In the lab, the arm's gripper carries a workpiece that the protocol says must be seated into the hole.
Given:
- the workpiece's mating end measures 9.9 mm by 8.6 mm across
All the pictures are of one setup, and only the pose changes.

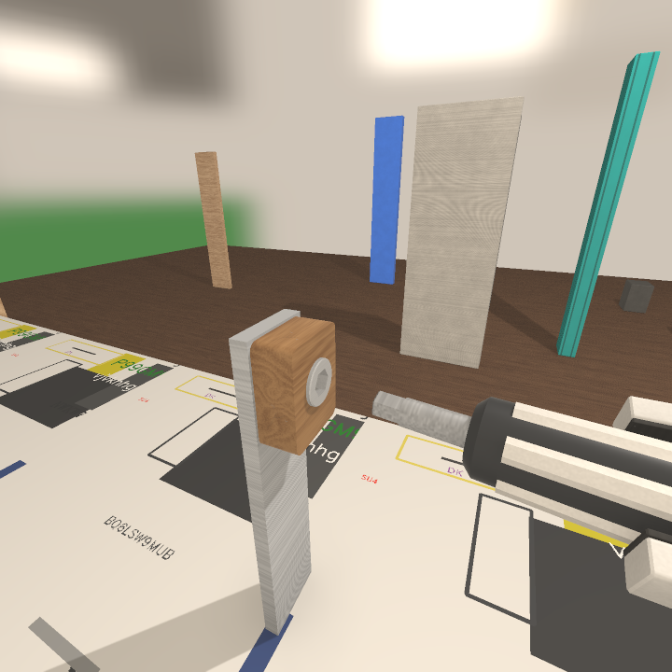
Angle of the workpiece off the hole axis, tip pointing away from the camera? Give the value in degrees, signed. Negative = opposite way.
+7.0
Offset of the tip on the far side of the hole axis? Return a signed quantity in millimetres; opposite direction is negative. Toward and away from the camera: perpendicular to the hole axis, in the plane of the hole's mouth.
+1.8
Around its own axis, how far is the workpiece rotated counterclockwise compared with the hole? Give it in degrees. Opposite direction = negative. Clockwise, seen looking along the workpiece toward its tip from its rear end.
+22.8
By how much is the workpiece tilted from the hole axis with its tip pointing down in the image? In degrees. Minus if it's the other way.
-4.2
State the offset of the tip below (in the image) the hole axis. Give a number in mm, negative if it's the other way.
+2.7
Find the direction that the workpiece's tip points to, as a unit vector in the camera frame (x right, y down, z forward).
[-0.84, -0.20, 0.50]
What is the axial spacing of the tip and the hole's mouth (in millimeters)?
21.5

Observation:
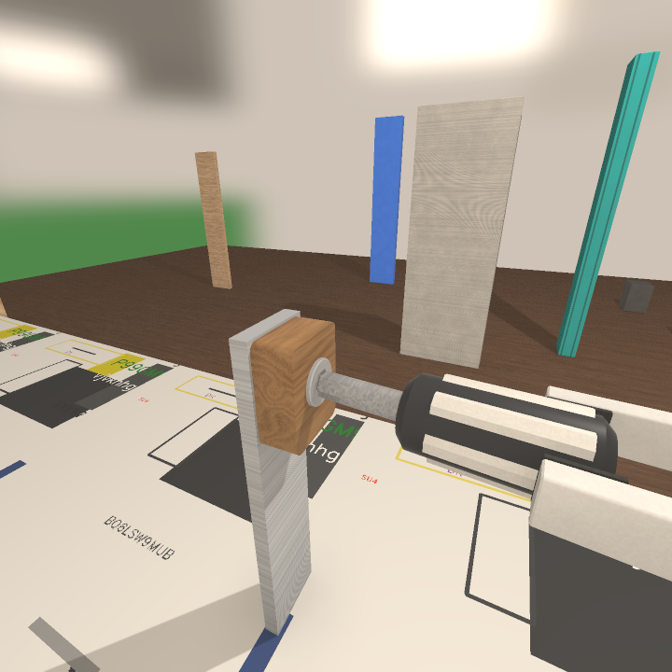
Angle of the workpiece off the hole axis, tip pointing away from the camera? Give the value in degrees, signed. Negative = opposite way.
+5.4
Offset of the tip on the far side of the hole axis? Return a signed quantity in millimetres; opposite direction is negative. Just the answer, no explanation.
-1.3
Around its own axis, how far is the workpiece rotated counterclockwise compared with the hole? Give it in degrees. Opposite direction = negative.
-0.5
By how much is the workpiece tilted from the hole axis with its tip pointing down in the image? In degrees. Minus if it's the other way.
-3.1
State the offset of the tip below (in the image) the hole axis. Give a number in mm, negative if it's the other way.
+0.3
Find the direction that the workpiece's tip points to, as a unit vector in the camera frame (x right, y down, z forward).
[-0.86, -0.19, 0.47]
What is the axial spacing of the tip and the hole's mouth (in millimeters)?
1.0

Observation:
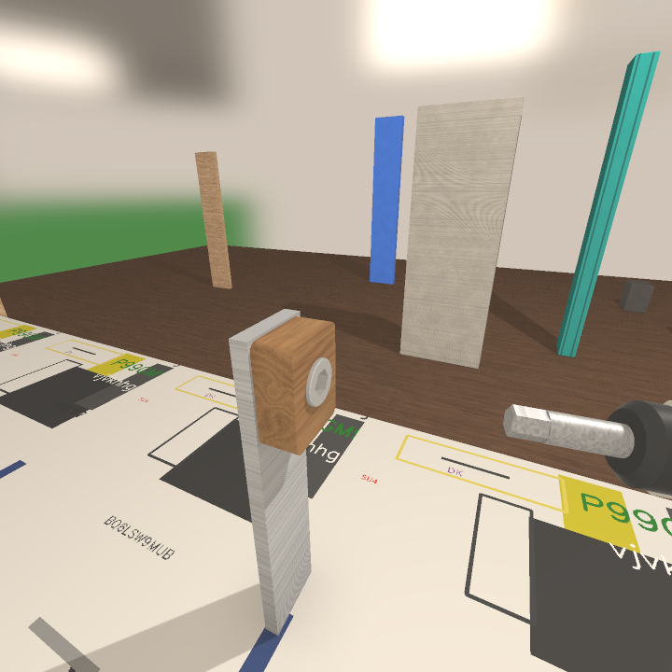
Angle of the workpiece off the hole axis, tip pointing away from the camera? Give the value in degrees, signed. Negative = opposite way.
-14.3
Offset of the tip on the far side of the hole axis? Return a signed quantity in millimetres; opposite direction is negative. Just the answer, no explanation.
+0.1
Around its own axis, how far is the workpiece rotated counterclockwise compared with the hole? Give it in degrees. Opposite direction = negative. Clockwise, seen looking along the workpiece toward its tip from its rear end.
+6.9
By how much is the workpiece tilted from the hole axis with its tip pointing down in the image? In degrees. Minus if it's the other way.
+2.4
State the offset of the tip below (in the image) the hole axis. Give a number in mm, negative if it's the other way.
-1.5
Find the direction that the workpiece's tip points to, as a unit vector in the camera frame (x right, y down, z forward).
[-0.98, -0.16, 0.14]
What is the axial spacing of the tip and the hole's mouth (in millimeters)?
62.7

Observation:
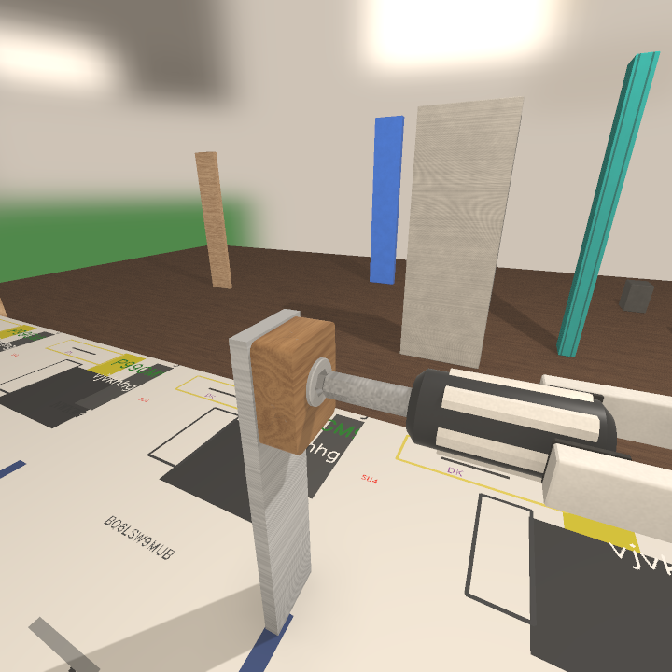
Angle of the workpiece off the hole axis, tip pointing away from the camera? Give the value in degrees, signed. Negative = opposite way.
0.0
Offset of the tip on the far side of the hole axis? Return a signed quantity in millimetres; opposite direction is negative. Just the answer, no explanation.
0.0
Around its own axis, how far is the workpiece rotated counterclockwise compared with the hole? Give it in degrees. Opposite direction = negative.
0.0
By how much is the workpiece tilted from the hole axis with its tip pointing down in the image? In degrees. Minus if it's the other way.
0.0
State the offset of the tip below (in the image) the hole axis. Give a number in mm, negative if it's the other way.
0.0
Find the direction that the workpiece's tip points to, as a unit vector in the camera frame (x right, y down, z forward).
[-0.91, -0.15, 0.38]
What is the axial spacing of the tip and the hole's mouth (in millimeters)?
2.1

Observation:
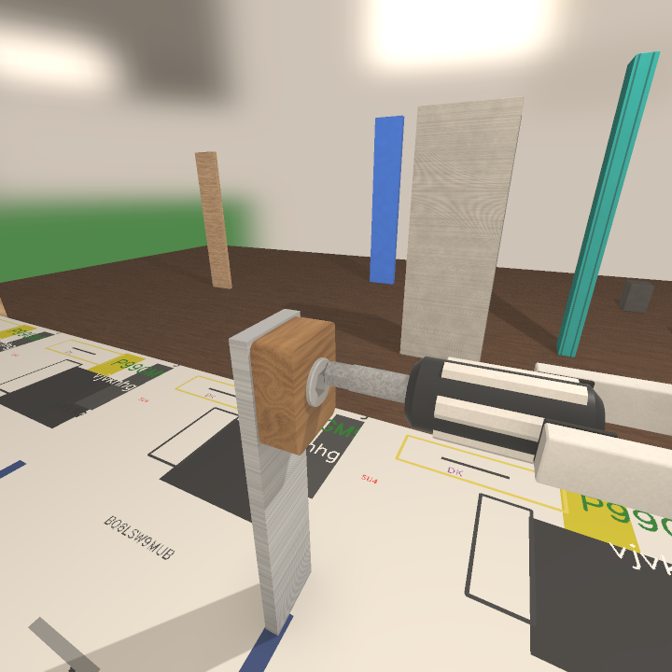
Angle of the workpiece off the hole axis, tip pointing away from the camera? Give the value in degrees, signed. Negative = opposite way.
0.0
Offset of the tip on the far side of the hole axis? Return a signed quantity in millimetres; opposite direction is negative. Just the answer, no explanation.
+3.3
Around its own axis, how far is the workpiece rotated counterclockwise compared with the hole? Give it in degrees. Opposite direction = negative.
-22.6
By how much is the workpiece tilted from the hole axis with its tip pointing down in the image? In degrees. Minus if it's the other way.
0.0
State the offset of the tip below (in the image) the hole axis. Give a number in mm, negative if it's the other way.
-4.2
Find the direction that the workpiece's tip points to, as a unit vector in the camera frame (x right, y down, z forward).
[-0.91, -0.15, 0.38]
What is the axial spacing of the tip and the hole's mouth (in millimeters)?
0.1

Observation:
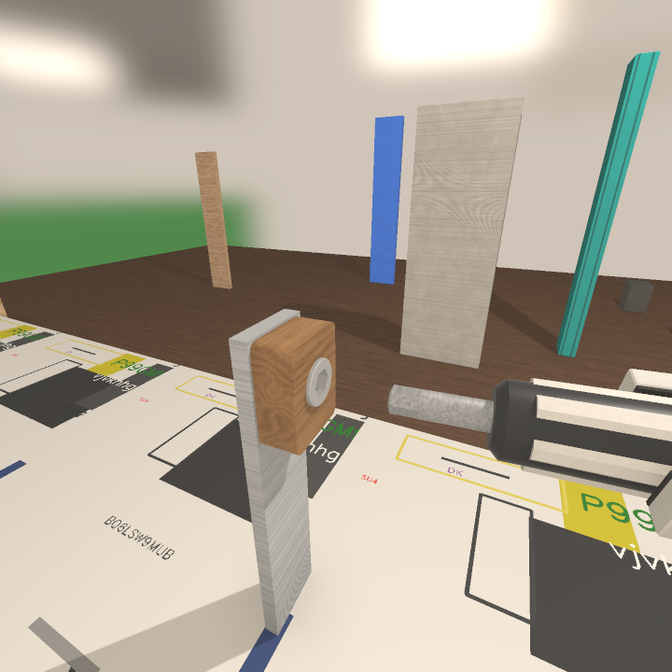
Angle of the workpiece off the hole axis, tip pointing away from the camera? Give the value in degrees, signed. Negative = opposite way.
-2.7
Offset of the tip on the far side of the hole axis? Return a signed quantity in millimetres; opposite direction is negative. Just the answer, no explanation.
-0.1
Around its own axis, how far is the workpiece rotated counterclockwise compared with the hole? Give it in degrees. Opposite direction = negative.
-5.6
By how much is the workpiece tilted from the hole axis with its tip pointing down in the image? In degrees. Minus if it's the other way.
+2.5
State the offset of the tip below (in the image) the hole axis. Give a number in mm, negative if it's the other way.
+0.1
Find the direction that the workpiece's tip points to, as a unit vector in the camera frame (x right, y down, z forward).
[-0.94, -0.12, 0.33]
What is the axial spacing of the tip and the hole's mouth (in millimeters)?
26.2

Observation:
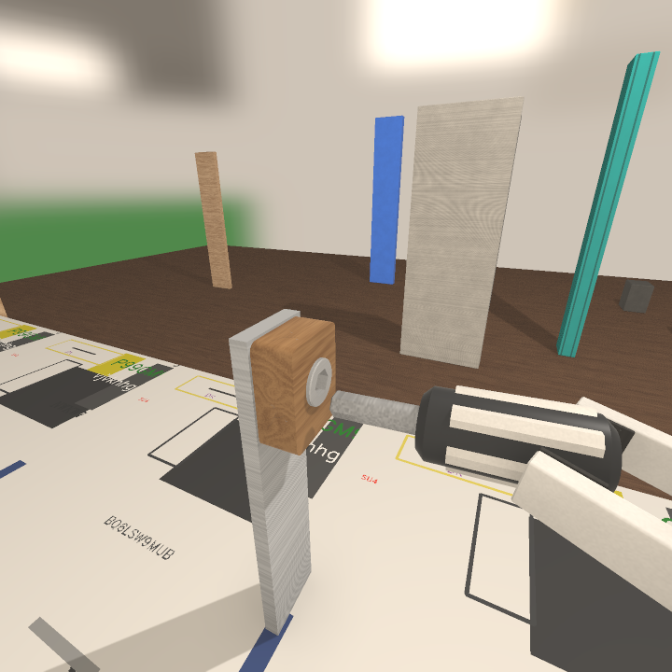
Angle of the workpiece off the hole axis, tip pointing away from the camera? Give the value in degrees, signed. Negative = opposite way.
-0.2
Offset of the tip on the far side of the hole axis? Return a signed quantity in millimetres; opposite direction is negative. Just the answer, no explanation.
+4.2
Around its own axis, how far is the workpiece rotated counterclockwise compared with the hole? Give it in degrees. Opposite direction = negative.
+0.8
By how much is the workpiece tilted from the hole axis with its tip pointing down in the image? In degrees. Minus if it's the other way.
+2.2
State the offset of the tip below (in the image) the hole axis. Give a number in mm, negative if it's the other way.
+6.3
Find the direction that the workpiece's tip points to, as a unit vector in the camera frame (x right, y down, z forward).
[-0.92, -0.12, 0.37]
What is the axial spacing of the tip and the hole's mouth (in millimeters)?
5.0

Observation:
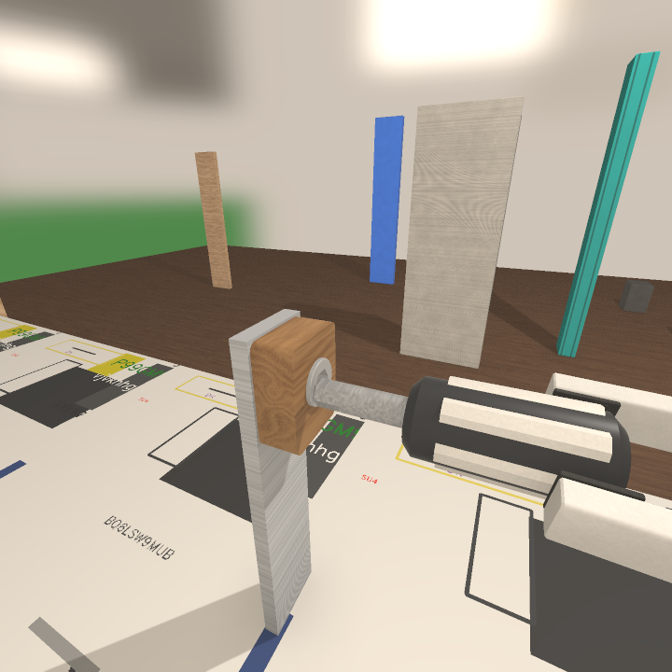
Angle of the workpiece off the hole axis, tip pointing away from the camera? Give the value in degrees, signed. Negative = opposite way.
0.0
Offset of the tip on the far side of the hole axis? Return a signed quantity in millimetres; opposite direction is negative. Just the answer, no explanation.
-7.8
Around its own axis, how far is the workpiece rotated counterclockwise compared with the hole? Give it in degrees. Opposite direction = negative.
+3.1
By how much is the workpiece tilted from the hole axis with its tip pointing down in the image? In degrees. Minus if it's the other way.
0.0
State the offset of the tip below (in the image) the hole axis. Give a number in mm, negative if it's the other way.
+3.4
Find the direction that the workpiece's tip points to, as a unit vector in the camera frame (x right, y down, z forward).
[-0.91, -0.15, 0.38]
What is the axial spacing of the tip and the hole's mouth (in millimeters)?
2.8
